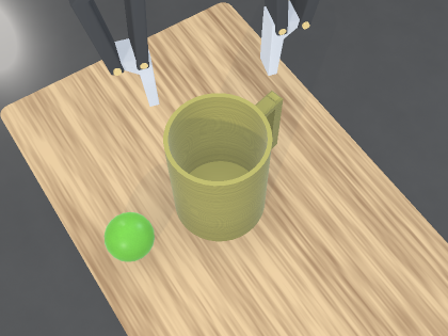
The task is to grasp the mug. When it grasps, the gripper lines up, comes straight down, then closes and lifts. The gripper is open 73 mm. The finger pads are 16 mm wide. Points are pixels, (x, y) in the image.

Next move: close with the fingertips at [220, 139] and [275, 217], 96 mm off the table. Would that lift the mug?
Yes
